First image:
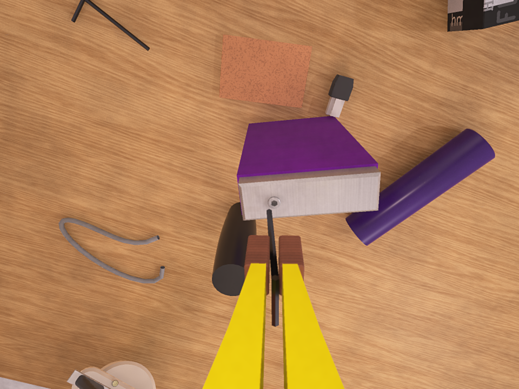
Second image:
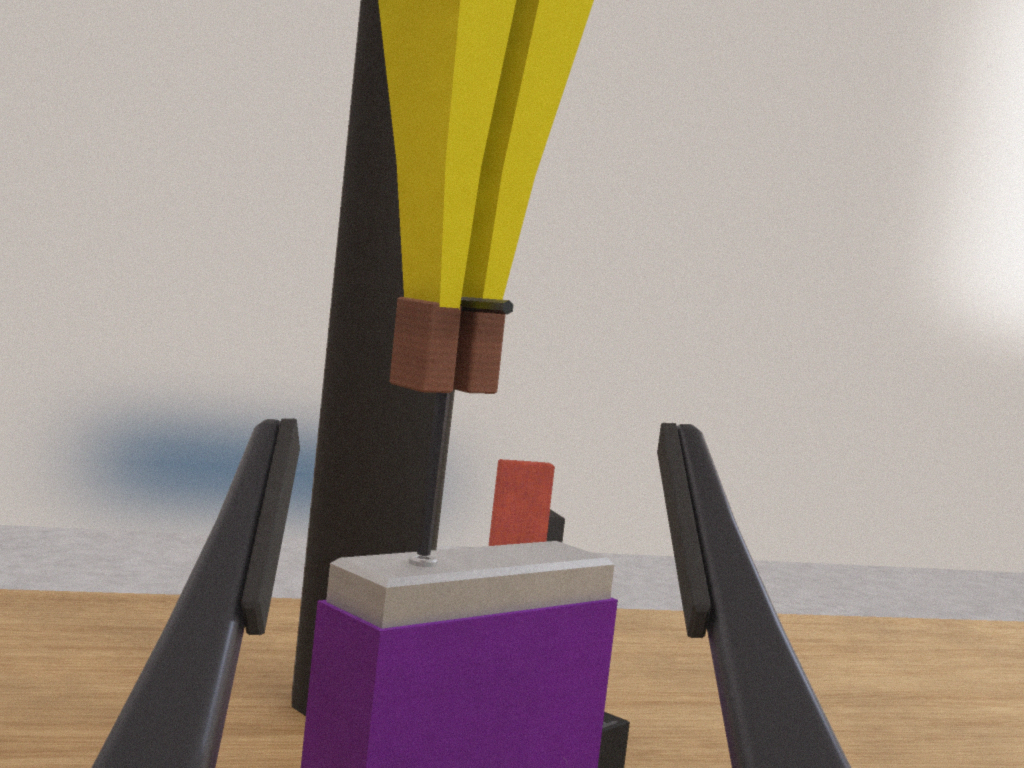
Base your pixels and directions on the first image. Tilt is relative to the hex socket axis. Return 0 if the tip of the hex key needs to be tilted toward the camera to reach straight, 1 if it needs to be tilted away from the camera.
0
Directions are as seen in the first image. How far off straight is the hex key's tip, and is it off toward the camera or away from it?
2°, away from the camera
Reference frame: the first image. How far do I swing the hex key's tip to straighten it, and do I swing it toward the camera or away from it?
2°, toward the camera
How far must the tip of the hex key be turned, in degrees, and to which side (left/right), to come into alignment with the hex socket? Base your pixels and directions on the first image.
2 degrees, right
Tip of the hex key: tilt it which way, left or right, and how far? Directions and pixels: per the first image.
2° to the right
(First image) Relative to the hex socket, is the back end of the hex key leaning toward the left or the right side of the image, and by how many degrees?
Toward the right side, 2 degrees
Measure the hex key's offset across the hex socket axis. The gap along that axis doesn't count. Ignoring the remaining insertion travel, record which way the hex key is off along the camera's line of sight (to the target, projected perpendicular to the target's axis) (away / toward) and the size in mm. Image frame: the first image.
Away, 4 mm
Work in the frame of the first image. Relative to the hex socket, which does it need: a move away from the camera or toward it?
toward
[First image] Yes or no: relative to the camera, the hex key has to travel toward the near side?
Yes
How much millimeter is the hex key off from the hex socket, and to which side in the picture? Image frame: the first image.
3 mm to the left
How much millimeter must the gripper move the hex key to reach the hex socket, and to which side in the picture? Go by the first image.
3 mm to the right
